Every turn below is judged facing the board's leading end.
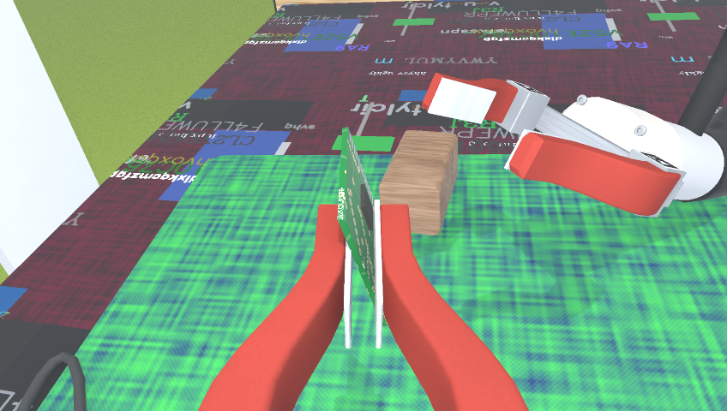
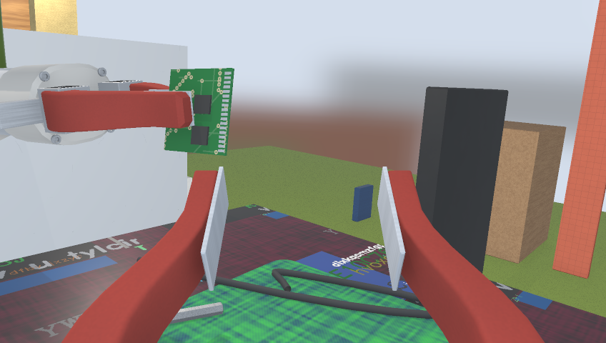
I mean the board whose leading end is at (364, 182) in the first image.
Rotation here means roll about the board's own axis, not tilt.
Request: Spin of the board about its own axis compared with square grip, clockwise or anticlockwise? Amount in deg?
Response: 16 degrees clockwise
